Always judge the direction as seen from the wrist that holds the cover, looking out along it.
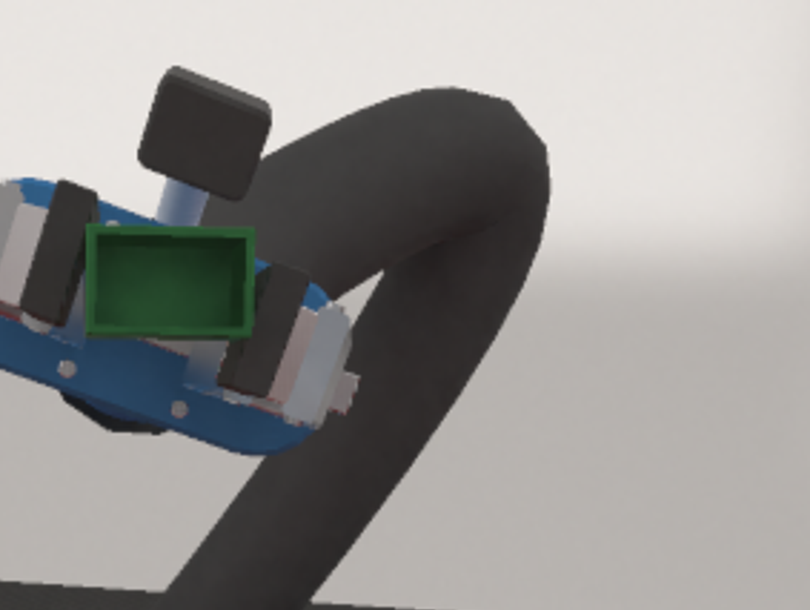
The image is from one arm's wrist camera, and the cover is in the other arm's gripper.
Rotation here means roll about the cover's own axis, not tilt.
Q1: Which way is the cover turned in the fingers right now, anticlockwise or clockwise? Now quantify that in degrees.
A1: Clockwise, 18°
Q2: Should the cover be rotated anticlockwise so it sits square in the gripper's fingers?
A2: Yes
